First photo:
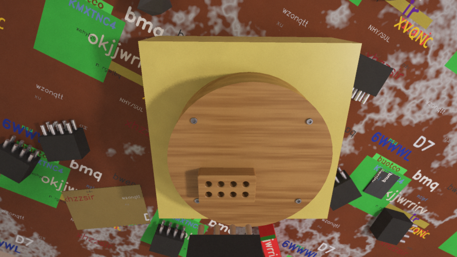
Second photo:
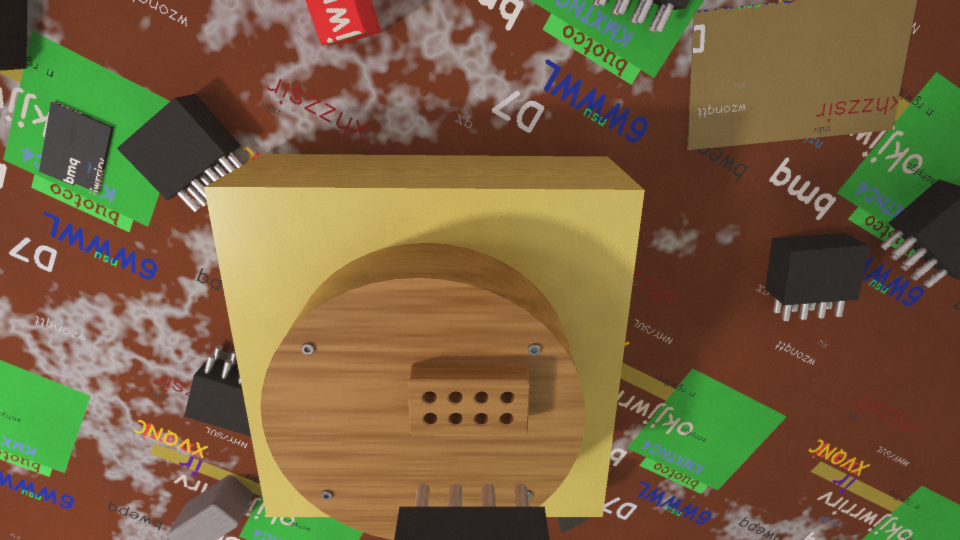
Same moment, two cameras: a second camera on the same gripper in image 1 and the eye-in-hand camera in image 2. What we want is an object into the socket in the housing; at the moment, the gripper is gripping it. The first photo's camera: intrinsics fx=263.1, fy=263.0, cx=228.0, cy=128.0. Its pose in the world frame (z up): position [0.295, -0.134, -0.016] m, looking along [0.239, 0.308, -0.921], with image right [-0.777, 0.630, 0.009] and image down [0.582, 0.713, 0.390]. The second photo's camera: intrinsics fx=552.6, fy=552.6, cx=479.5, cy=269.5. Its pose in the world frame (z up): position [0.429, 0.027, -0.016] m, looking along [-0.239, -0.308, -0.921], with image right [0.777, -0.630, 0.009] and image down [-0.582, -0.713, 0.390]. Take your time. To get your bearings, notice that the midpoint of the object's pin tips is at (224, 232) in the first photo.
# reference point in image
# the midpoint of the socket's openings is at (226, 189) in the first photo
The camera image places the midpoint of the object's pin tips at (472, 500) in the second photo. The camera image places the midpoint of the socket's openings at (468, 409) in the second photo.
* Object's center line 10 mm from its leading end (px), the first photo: (224, 248)
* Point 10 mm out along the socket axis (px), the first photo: (226, 199)
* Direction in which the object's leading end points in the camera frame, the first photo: [-0.01, -0.39, 0.92]
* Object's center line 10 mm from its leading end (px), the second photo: (472, 534)
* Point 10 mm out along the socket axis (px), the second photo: (468, 430)
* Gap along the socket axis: 37 mm
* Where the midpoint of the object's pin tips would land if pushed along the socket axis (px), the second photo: (472, 409)
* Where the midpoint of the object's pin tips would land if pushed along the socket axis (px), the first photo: (225, 189)
